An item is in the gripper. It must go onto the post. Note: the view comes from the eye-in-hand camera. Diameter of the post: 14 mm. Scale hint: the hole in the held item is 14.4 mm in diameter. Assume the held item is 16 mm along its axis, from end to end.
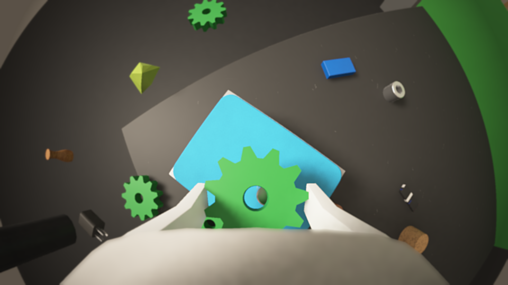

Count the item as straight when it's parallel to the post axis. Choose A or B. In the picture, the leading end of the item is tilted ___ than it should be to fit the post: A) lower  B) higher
A

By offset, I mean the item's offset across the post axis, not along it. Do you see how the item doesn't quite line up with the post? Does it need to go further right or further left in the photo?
It needs to go further right.

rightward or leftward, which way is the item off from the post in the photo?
leftward
